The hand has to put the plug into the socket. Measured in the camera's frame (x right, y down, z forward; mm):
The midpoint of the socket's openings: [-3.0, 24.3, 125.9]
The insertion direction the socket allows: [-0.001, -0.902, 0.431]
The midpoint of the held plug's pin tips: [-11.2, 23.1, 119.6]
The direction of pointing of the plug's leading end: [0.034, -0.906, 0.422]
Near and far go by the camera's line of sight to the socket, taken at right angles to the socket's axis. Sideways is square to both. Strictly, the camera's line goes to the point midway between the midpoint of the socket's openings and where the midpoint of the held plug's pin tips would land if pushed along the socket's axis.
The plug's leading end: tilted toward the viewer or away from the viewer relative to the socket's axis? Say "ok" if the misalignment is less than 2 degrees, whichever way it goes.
ok
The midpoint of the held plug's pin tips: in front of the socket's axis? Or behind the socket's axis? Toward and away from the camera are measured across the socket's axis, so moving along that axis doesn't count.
In front
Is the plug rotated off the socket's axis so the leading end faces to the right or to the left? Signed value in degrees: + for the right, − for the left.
+2
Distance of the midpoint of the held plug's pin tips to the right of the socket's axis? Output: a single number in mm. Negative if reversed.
-8
